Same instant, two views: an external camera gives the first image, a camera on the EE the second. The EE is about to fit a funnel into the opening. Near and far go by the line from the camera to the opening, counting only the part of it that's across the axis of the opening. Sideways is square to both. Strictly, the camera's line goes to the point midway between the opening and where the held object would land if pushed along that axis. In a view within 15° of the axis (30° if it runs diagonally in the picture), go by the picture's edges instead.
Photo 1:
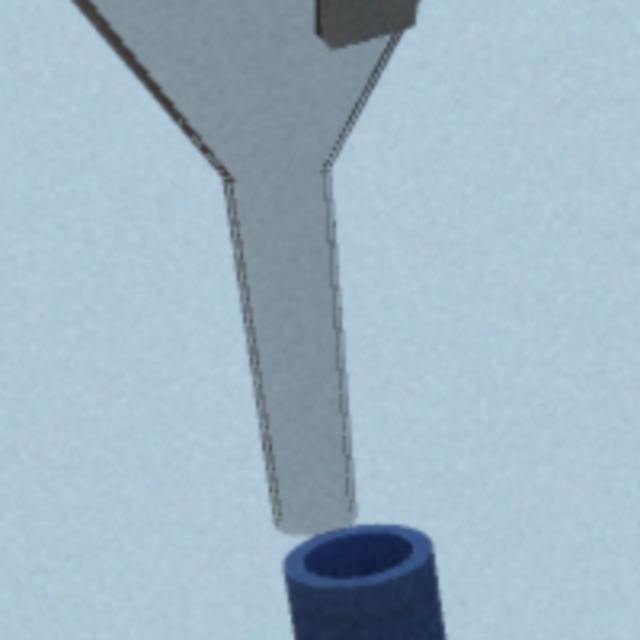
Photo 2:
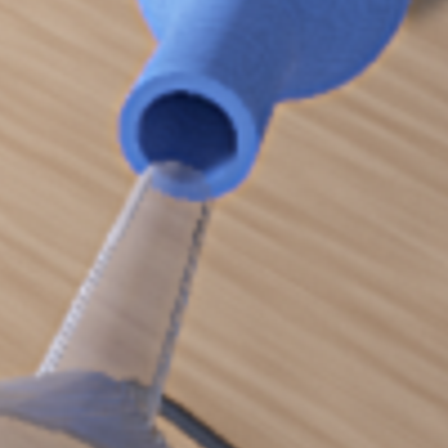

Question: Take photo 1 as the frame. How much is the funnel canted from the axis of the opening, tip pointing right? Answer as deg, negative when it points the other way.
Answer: -2.3

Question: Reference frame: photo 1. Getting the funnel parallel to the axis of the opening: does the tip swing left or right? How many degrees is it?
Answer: right, 2.3°

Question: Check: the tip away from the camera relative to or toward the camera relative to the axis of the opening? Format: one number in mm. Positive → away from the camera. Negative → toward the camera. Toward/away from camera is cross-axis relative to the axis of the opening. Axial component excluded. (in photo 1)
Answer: -2.5

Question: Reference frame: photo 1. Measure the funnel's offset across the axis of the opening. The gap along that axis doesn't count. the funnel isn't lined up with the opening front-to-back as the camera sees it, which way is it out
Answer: forward, toward the camera

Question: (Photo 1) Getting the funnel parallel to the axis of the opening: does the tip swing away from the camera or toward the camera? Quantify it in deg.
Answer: toward, 1.7°

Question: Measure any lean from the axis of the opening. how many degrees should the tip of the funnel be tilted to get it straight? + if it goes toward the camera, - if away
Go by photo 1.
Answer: +1.7°

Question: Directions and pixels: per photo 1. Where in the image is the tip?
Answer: [315, 518]

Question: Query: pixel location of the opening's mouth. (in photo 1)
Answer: [358, 555]

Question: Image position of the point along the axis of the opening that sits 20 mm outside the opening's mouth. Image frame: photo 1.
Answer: [337, 419]

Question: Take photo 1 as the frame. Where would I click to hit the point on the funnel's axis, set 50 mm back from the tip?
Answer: [275, 164]

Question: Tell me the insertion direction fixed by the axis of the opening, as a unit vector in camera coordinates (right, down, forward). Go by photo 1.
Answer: [0.07, 0.91, 0.40]

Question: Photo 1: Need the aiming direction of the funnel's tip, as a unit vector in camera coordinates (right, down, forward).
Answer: [0.03, 0.91, 0.42]

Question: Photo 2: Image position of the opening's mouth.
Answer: [186, 137]

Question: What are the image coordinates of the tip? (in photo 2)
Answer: [174, 197]

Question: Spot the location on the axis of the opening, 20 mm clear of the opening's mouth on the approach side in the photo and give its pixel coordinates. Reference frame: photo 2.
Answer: [151, 208]

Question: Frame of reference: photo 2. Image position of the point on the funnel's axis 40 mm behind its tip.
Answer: [106, 371]

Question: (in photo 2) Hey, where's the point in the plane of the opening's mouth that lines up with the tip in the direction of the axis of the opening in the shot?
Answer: [186, 171]

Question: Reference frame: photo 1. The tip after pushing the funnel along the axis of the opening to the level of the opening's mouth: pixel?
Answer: [323, 568]
